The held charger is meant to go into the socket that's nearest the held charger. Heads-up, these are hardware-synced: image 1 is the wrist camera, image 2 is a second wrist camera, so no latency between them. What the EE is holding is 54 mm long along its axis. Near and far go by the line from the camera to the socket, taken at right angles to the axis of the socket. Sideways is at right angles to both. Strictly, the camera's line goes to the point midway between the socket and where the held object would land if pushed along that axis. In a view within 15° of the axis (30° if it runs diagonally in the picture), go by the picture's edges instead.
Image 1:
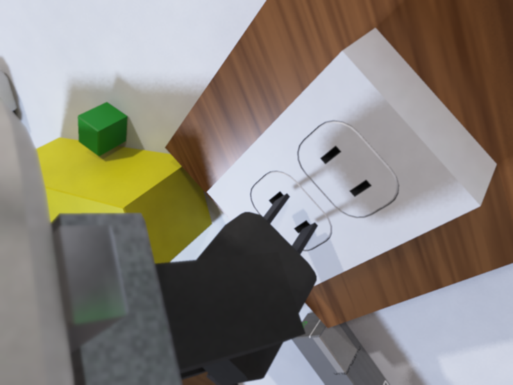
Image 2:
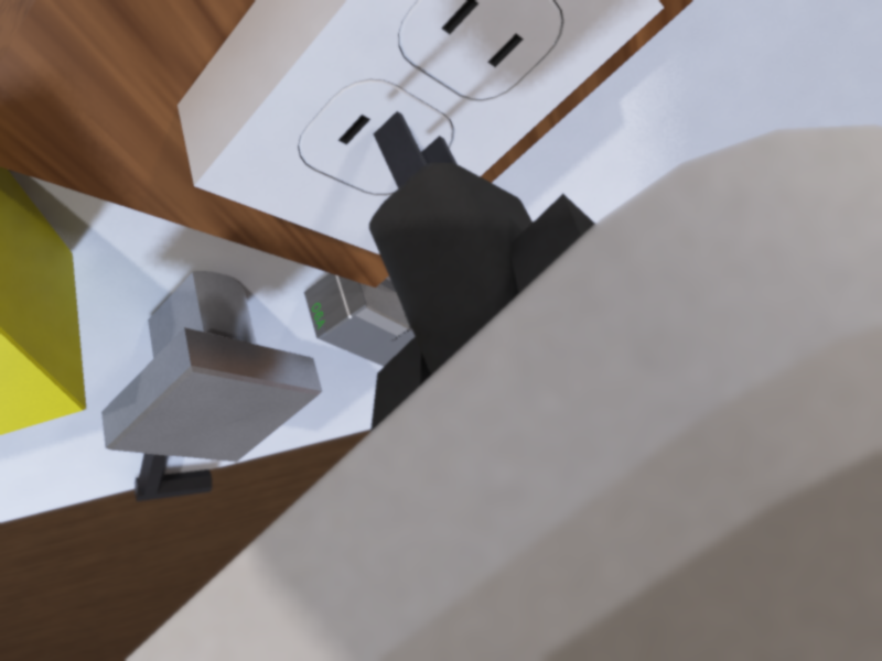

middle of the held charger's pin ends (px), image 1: (296,212)
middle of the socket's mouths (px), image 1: (289,212)
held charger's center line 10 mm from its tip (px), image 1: (283,232)
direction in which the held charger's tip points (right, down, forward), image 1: [0.47, -0.58, 0.67]
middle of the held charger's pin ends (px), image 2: (408,134)
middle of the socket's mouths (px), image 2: (378,142)
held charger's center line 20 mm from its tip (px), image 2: (449,217)
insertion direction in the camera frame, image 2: [-0.31, -0.81, 0.50]
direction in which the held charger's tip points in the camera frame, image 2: [-0.37, -0.83, 0.42]
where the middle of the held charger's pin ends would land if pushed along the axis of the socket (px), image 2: (403,122)
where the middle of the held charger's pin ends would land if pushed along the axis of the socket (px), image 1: (302,206)
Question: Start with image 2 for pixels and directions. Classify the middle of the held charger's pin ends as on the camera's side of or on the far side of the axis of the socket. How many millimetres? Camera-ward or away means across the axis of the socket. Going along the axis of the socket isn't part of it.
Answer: 2 mm to the camera's side
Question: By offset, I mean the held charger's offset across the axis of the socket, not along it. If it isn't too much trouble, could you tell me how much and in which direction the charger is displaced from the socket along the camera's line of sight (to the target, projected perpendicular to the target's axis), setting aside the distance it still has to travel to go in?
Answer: 2 mm toward the camera
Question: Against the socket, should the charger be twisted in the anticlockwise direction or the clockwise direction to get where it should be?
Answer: anticlockwise
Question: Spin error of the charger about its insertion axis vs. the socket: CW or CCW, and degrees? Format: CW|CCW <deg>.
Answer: CW 3
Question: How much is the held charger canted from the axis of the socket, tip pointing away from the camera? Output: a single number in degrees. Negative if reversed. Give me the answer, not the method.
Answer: -5
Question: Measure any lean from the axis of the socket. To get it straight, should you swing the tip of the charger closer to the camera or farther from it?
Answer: farther
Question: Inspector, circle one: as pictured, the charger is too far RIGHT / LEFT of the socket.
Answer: Right
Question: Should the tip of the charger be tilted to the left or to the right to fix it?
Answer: The tip should be tilted to the right.
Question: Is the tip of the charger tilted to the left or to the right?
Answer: The tip is tilted to the left.
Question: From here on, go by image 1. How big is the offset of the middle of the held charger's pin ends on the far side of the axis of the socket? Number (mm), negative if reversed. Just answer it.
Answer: -6
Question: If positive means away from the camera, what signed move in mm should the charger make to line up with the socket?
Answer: +6 mm
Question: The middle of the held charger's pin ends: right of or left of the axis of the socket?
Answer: right
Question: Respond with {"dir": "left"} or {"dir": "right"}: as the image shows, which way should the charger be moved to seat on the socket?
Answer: {"dir": "left"}
